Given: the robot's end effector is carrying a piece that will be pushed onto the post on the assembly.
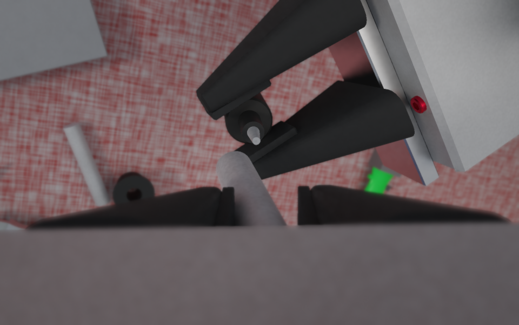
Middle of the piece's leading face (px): (233, 167)
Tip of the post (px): (256, 141)
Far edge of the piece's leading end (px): (237, 183)
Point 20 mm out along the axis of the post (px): (267, 170)
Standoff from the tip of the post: 1.9 mm
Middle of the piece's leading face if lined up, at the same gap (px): (257, 143)
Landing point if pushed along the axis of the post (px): (233, 164)
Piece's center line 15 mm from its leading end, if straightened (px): (237, 192)

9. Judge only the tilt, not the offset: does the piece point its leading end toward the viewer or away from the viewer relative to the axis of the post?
Toward

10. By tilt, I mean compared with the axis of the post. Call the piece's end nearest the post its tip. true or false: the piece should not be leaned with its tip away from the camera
false

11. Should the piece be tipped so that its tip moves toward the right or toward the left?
Its tip should move toward the right.

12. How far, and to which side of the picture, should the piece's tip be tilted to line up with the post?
6° to the right

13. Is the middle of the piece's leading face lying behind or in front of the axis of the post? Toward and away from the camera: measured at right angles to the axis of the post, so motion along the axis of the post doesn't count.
Behind

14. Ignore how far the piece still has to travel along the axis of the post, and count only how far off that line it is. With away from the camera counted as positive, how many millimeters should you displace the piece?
-4.6 mm
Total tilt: 8°
